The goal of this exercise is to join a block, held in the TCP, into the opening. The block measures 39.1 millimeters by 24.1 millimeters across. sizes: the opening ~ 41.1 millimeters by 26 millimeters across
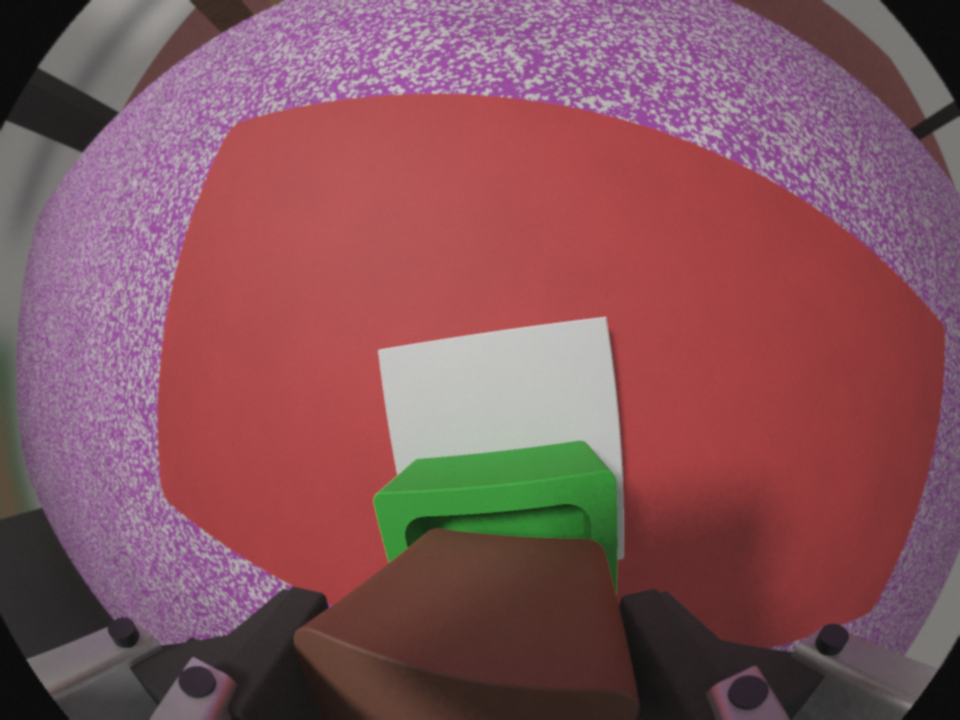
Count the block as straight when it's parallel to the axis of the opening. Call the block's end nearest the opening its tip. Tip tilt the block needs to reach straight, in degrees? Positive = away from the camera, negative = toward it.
-7°
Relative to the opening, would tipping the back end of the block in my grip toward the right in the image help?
Yes
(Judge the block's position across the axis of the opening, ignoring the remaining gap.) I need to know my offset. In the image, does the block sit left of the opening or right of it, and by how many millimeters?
Right of it, 2 mm
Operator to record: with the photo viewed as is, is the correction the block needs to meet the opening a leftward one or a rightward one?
Leftward
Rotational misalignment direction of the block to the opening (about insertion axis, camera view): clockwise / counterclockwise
clockwise
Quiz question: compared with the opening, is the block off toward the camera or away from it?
Away from it
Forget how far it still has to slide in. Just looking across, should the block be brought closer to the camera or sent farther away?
closer
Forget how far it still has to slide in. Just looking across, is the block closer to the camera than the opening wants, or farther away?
farther away
